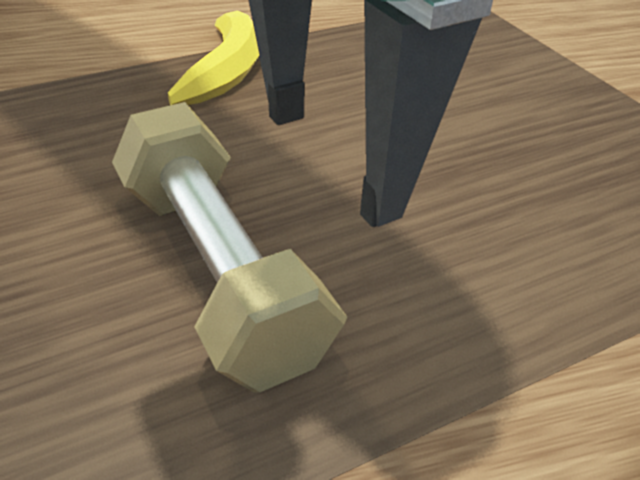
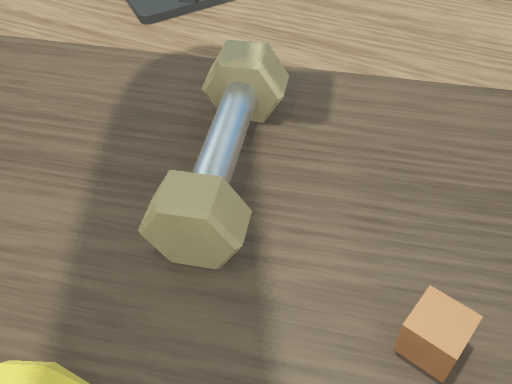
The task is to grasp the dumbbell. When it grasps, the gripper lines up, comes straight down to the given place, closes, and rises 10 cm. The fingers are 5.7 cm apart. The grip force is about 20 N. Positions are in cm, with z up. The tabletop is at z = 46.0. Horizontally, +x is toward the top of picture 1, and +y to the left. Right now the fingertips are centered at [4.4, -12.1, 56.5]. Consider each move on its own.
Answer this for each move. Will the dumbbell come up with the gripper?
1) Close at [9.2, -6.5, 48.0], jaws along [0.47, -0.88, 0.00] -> Yes.
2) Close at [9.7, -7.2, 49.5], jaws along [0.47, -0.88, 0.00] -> No.
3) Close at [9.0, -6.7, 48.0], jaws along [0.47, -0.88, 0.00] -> Yes.
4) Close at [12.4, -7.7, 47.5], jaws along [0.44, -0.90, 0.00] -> No.
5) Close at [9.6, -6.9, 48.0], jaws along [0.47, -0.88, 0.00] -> Yes.
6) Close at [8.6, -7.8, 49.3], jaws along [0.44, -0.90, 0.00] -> No.
